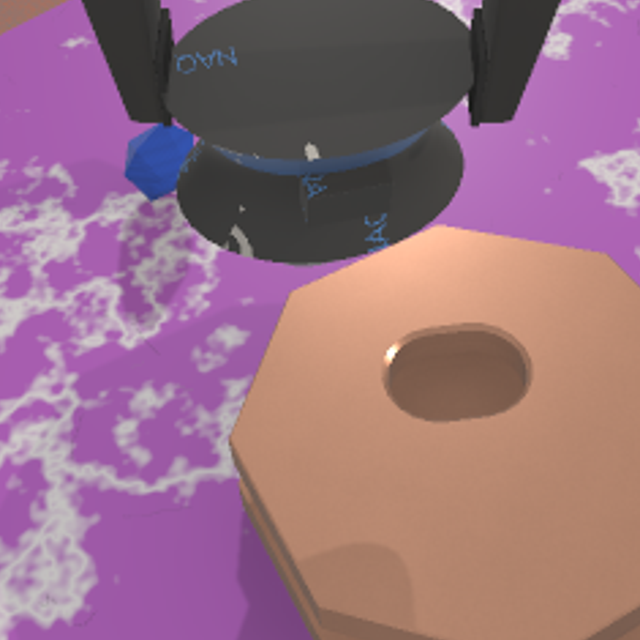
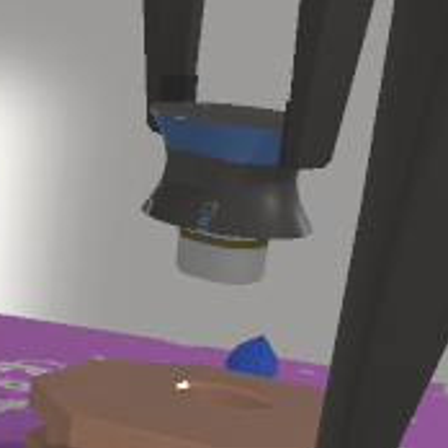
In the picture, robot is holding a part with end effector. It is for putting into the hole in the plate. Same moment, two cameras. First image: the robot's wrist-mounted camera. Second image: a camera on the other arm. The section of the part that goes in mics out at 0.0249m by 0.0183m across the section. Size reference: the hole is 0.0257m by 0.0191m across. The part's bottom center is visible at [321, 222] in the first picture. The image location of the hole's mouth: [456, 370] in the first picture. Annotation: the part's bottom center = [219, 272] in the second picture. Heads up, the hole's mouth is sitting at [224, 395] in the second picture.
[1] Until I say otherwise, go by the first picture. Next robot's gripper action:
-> Swing the part's top 4° left and 8° away from the camera, pivoting on its bottom. Roll it 8° clockwise, as seen from its top. Move the part 23 mm right and 13 mm towards the camera. Then guide it straight in.
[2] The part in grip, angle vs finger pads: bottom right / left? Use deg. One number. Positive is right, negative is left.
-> 0
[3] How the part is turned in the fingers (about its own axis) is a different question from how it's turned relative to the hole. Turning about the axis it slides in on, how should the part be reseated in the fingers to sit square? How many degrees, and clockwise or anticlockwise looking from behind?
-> 14 degrees clockwise
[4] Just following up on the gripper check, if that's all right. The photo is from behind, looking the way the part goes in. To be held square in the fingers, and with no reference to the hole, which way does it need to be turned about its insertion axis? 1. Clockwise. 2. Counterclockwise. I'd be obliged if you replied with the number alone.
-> 1
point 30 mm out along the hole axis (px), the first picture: [456, 260]
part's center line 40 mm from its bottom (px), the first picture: [321, 66]
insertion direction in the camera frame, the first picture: [0.08, 0.77, 0.64]
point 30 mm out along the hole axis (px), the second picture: [243, 276]
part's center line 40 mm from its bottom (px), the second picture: [236, 116]
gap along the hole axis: 27 mm
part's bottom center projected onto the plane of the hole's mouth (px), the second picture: [204, 372]
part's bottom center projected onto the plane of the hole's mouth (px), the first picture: [332, 320]
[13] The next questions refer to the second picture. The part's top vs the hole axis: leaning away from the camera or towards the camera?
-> towards
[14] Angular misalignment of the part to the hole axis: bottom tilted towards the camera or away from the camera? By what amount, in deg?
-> away, 8°
